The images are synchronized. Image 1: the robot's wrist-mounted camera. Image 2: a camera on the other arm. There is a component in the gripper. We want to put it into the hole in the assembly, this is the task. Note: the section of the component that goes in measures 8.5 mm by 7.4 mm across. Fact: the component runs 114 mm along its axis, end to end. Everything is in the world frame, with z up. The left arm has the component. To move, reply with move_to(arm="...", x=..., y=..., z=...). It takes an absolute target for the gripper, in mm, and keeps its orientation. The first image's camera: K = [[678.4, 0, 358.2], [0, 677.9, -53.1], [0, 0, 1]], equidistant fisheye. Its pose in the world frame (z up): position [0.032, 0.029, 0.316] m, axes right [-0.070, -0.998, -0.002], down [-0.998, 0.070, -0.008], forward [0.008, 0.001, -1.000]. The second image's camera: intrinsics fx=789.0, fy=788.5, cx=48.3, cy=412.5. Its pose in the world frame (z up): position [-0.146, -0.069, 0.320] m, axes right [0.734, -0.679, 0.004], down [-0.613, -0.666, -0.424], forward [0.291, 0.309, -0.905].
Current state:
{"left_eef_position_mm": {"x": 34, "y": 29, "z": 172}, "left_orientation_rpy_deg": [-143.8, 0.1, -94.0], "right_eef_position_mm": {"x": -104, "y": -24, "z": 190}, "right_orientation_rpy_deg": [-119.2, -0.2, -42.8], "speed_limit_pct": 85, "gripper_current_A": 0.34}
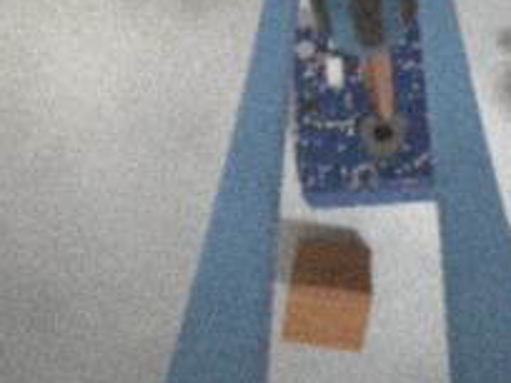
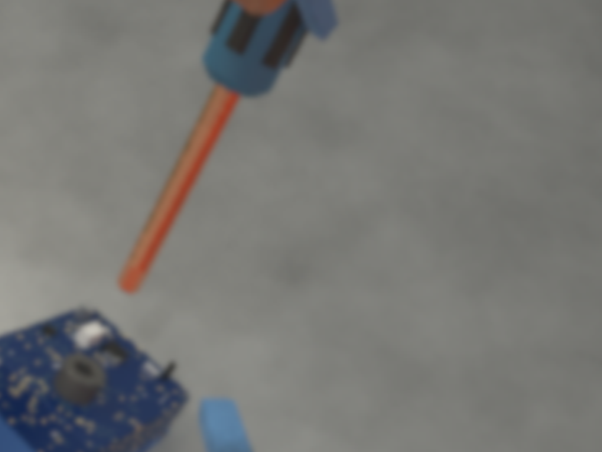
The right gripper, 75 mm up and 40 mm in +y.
move_to(arm="right", x=-104, y=16, z=265)
